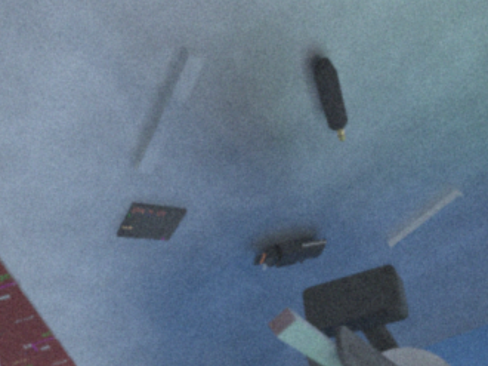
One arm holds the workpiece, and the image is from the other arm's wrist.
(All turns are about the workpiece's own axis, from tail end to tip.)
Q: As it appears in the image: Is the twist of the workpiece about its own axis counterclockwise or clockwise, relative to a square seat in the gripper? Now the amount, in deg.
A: Counterclockwise, 28°
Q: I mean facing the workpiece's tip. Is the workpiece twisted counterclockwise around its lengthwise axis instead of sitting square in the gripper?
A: Yes
